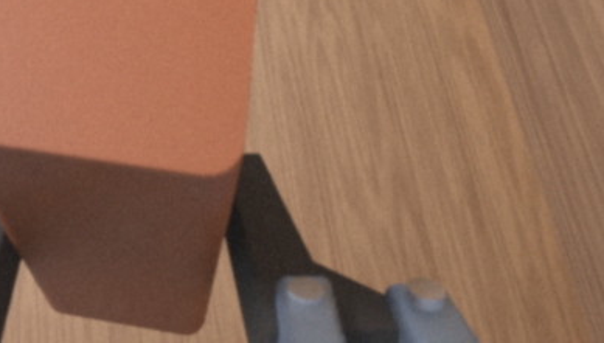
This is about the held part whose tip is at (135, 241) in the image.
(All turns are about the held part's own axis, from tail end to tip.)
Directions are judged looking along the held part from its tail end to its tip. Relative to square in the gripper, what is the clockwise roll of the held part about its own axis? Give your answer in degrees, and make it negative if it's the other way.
10

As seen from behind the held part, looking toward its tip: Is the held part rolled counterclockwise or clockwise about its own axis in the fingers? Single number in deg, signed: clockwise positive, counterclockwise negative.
10

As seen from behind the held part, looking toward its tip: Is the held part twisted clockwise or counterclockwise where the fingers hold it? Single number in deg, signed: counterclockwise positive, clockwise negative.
-10

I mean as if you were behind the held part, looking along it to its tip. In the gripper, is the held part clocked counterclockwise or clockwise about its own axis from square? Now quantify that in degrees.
Clockwise, 10°
